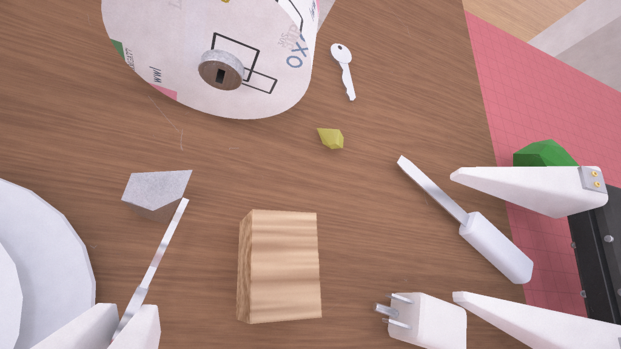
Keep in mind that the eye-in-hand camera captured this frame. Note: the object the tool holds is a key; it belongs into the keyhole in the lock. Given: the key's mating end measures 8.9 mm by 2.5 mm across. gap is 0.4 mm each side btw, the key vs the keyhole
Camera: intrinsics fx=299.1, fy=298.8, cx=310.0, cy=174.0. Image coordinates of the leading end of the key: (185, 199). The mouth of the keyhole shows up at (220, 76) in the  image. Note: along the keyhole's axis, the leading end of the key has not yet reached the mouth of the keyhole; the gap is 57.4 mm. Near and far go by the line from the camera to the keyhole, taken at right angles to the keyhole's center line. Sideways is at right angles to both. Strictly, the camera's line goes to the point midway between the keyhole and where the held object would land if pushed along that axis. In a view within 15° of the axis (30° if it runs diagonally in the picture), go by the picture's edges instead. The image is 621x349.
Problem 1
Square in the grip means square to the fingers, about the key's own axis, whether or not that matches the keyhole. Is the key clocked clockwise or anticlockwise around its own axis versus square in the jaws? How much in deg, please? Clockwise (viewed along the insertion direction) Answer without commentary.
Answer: 24.3° clockwise
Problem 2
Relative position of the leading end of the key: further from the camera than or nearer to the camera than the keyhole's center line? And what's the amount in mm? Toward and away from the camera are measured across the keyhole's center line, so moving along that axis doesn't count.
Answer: 8 mm further
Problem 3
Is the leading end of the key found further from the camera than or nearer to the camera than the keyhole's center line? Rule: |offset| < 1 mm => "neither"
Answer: further
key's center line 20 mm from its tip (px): (162, 247)
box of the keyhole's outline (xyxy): [215, 68, 225, 84]
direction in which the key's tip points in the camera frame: [0.23, -0.86, 0.46]
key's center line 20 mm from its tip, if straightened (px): (170, 249)
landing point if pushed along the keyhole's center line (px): (218, 87)
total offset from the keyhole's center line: 8 mm
